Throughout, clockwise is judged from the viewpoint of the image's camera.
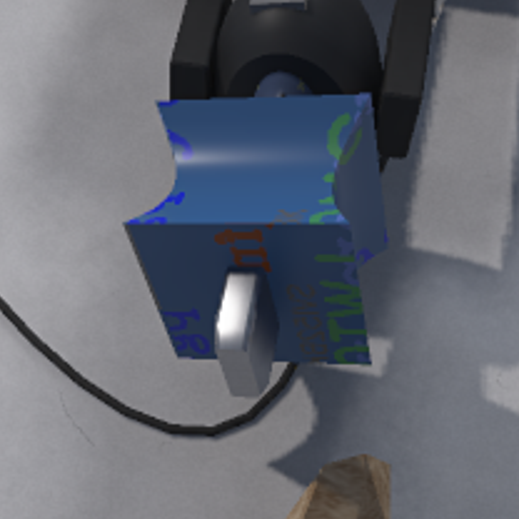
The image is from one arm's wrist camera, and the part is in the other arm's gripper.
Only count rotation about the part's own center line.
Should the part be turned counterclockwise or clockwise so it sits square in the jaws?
clockwise

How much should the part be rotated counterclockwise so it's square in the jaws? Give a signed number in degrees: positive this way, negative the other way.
-14.0
